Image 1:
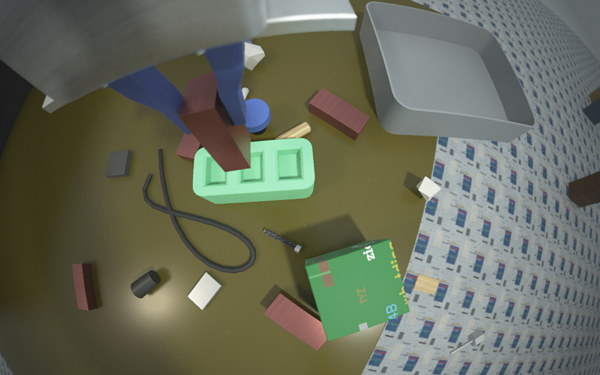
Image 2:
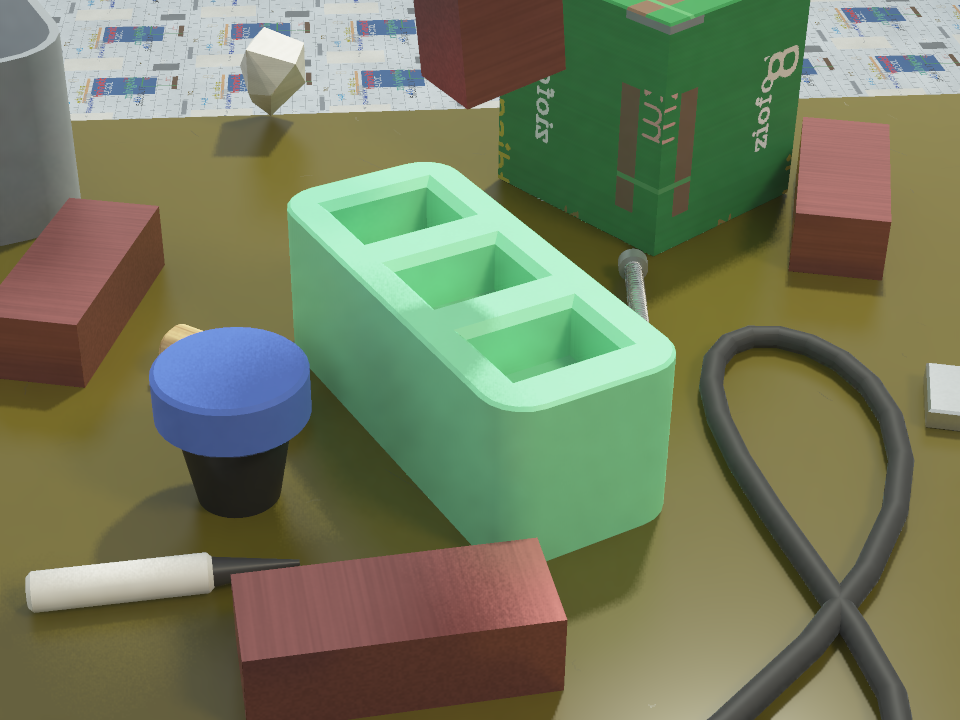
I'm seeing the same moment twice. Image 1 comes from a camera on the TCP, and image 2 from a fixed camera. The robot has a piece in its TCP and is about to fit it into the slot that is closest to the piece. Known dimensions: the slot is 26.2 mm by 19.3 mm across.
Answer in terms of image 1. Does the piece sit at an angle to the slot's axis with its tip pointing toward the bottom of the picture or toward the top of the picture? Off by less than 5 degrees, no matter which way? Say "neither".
Down
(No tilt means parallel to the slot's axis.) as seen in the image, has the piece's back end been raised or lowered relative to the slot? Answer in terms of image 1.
it's been raised.
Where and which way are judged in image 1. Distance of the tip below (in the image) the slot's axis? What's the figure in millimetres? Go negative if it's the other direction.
7
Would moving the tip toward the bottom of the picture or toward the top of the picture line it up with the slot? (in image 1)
Up
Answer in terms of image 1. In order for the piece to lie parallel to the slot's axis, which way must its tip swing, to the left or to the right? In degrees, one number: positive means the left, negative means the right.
3.6
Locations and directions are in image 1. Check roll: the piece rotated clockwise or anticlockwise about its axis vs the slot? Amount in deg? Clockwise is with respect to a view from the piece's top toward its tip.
2.9 degrees anticlockwise
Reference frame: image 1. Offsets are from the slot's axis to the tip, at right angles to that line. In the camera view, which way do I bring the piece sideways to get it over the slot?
To the left
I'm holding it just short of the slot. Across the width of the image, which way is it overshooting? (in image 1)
To the right.
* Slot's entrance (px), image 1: (250, 166)
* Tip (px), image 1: (237, 153)
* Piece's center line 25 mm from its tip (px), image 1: (224, 132)
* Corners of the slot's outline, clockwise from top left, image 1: (240, 152), (261, 150), (262, 180), (239, 181)
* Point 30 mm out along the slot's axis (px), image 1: (242, 152)
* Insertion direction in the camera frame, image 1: [0.02, 0.24, 0.97]
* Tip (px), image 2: (493, 72)
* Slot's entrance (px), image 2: (466, 268)
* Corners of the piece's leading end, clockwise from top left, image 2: (421, 75), (517, 37), (565, 69), (467, 109)
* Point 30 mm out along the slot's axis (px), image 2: (467, 145)
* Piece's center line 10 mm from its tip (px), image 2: (490, 30)
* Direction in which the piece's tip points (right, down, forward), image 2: [0.07, 0.77, 0.63]
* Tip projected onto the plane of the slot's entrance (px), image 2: (490, 259)
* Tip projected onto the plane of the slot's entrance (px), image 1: (252, 173)
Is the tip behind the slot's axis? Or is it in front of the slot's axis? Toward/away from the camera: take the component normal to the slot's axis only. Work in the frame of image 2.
Behind
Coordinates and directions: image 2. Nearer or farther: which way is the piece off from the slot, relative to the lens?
Farther
